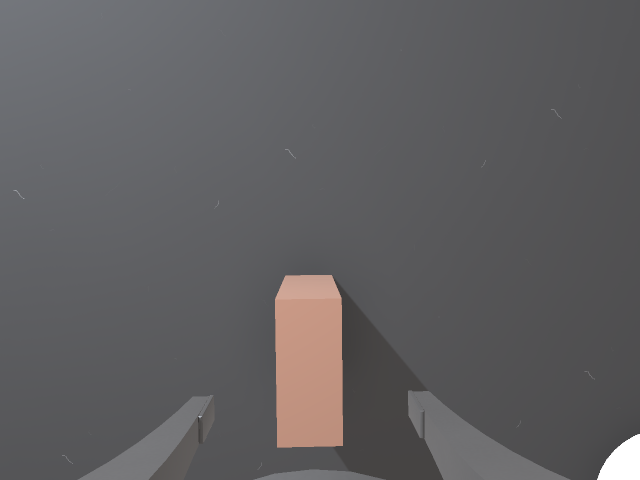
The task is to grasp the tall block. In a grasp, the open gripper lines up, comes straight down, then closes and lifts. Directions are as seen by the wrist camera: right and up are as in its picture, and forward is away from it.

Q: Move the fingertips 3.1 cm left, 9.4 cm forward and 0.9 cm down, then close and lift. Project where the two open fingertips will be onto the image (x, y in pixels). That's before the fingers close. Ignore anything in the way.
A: (197, 359) and (316, 356)

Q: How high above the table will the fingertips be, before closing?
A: 3.7 cm

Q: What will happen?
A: A finger hits the tall block on the way in.

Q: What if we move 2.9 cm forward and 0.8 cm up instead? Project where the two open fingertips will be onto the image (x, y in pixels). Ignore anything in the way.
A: (231, 359) and (393, 355)

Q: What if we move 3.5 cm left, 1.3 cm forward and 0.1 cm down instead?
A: (126, 397) and (306, 393)
